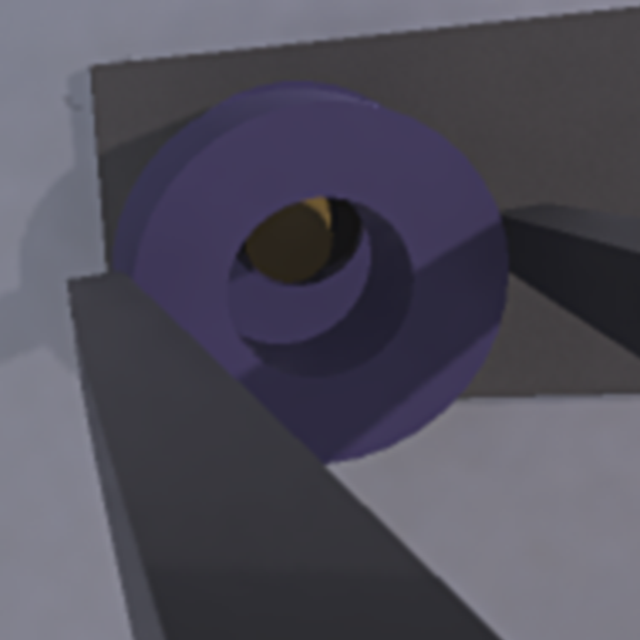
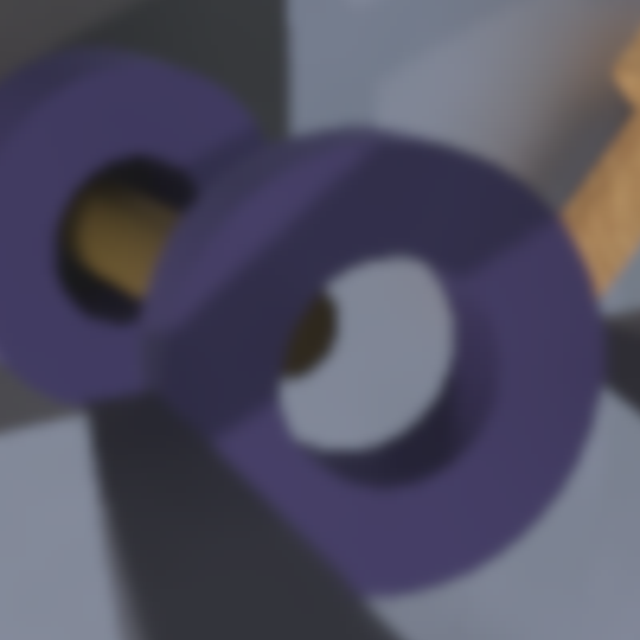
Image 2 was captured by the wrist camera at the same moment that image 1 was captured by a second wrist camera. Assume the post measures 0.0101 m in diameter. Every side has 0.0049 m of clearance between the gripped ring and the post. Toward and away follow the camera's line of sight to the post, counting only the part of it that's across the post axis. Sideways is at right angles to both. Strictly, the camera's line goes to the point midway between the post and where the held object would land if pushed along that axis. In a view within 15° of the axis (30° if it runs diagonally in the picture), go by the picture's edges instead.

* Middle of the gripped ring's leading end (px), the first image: [284, 261]
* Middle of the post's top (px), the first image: [288, 241]
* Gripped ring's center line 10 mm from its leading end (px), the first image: [311, 282]
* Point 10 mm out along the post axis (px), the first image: [286, 249]
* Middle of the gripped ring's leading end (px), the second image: [350, 344]
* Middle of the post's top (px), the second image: [297, 331]
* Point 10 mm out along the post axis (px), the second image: [355, 364]
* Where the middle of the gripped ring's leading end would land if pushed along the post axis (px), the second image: [300, 316]
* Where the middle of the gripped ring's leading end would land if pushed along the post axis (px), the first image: [286, 253]
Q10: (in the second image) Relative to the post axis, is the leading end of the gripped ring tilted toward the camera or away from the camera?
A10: Away
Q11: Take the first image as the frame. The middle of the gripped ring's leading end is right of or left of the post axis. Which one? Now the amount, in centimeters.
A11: Left, 0.02 cm
